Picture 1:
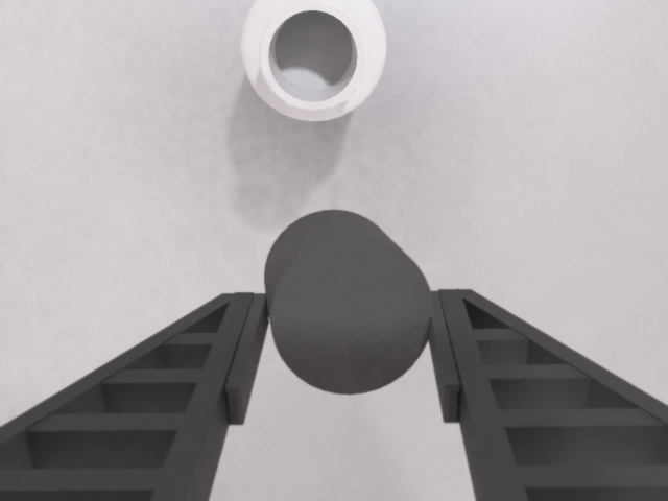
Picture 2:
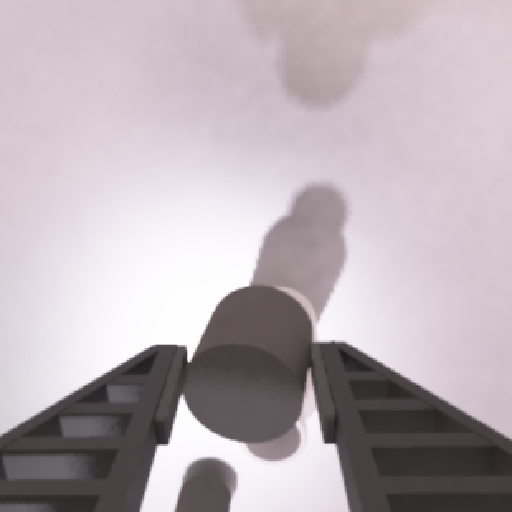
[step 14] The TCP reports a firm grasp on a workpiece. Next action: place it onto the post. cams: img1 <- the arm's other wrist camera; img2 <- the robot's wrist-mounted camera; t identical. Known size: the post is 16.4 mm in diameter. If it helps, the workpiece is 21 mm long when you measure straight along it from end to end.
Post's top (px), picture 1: (312, 57)
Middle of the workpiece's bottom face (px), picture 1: (331, 276)
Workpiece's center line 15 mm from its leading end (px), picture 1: (346, 303)
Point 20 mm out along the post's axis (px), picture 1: (311, 68)
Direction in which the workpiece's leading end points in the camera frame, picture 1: [-0.13, -0.21, 0.97]
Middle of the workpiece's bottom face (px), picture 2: (261, 330)
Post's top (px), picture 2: (272, 438)
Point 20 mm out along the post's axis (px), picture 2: (269, 497)
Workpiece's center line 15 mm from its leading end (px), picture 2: (247, 374)
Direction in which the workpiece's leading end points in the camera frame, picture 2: [0.19, -0.49, 0.85]
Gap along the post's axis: 8.6 mm
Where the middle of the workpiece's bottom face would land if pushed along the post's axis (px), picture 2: (262, 313)
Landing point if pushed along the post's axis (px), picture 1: (331, 257)
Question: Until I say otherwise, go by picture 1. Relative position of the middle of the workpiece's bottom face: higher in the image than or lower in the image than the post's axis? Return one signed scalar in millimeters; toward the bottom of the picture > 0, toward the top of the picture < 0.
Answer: 32.1
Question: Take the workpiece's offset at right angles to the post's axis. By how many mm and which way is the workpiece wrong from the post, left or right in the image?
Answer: 2.7 mm right
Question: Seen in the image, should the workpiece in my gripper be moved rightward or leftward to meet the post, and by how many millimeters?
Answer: Leftward, 2.7 mm
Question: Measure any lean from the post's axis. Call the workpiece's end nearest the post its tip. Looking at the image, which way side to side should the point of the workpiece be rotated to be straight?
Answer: Right
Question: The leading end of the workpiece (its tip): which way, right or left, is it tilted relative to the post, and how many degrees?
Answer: Left, 6°
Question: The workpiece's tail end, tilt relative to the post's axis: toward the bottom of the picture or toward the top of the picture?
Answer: Up
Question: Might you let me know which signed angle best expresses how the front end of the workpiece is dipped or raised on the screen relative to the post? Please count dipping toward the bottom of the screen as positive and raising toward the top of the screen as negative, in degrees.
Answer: +6°
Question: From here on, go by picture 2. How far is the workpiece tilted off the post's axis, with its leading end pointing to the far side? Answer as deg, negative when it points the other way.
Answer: -6
